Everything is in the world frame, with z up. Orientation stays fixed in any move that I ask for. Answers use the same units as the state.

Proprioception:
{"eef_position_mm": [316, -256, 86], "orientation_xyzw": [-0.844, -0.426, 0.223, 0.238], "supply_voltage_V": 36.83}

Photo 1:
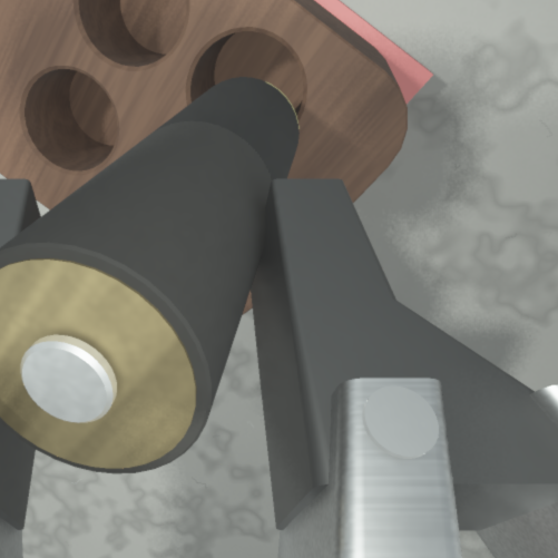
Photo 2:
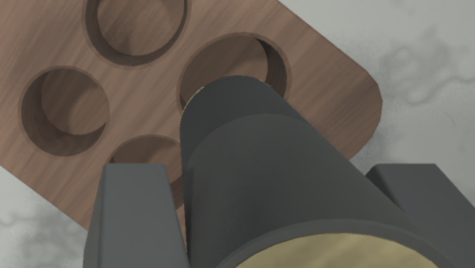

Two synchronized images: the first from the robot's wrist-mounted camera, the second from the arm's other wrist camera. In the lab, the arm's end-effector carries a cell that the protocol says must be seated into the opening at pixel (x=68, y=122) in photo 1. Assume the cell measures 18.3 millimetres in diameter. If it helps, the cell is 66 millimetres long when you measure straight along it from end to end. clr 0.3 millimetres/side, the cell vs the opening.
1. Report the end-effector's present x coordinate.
316 mm
